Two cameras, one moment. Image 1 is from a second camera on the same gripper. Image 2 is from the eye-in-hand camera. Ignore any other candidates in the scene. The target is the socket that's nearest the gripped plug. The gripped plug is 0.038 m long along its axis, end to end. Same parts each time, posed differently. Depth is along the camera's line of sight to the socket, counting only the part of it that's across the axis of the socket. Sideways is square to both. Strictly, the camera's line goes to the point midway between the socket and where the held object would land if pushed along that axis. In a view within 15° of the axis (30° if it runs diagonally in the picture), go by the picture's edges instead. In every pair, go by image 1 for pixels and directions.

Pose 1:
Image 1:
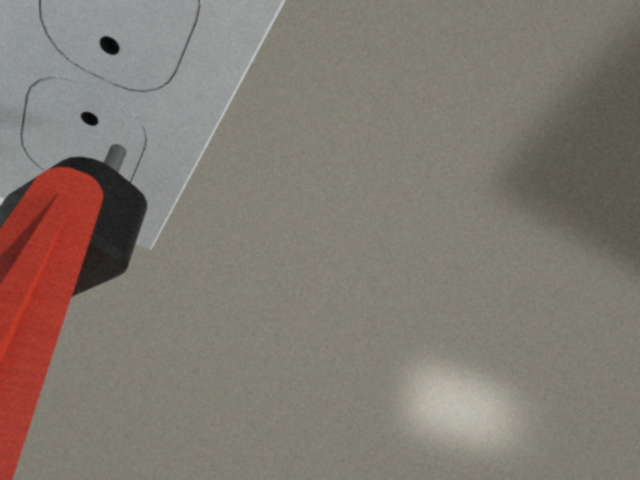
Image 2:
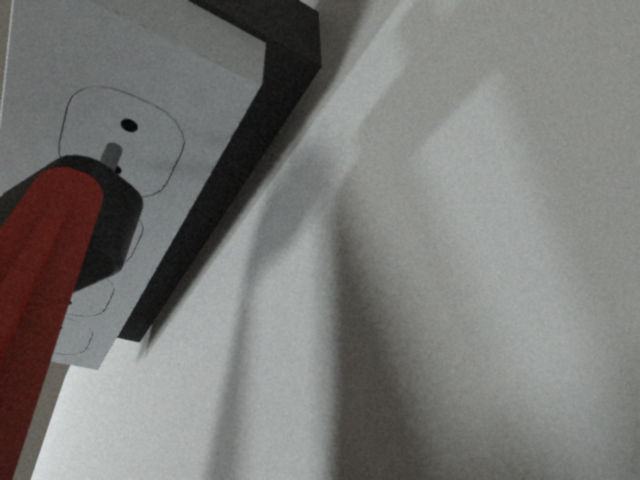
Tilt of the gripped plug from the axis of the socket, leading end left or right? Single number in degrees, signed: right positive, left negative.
-1
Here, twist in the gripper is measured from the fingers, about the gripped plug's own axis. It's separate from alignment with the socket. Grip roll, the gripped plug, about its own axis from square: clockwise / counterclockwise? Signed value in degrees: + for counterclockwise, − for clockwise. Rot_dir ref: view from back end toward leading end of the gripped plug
-27
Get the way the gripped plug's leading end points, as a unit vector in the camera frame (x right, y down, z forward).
[0.00, -0.77, 0.64]

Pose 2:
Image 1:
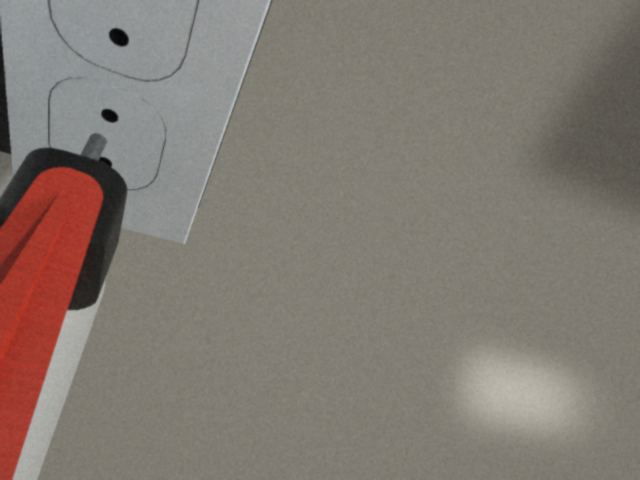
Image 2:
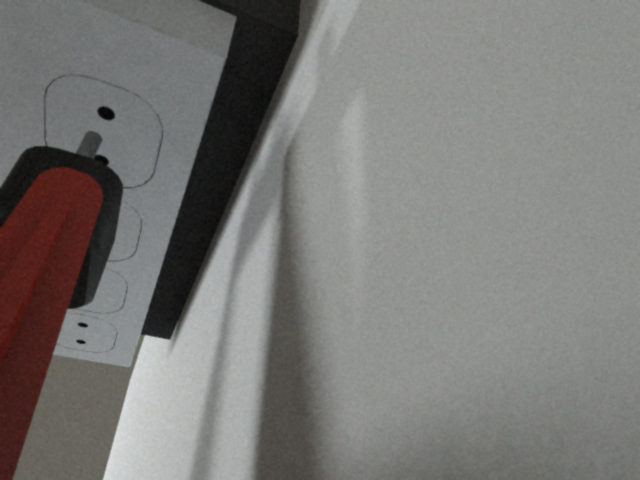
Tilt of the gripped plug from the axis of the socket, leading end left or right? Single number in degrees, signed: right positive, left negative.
0
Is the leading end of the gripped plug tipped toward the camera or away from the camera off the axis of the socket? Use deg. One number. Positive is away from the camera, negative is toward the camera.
0
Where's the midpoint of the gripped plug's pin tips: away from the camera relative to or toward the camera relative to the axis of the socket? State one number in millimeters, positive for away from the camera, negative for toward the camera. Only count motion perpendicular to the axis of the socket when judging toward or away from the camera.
-0.1
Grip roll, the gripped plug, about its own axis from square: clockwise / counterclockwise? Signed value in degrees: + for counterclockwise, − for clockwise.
7
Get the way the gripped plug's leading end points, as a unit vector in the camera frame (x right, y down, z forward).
[0.00, -0.77, 0.64]
